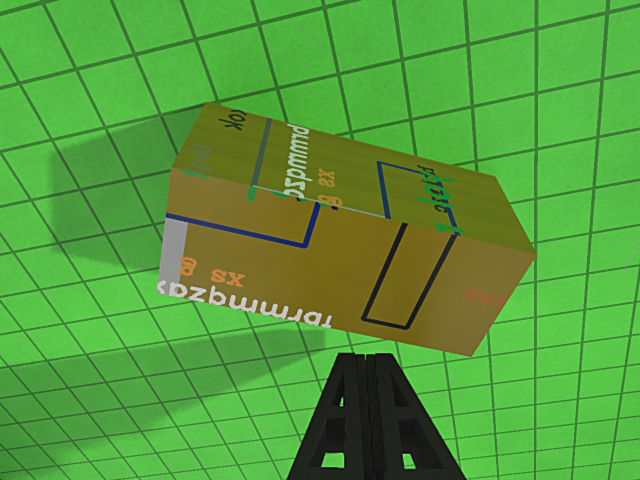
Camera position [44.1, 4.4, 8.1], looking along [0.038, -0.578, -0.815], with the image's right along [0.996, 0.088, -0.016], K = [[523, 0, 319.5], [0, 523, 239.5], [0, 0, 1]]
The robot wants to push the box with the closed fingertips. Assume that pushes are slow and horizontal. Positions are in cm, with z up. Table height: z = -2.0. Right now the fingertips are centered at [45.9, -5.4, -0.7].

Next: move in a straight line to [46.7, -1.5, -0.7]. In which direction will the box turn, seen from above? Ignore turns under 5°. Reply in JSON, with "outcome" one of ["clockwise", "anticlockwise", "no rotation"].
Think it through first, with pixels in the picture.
The push goes from [364, 363] to [428, 234].
In the picture, it goes mostly up.
The center of mass is at [339, 229].
The push's line passes right of the center of mass.
Pushing up, right of the center of mass, turns it counterclockwise.
Answer: {"outcome": "anticlockwise"}

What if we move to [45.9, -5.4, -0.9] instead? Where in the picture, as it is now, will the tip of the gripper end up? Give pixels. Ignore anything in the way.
[363, 357]

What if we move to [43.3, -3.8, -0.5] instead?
[256, 311]
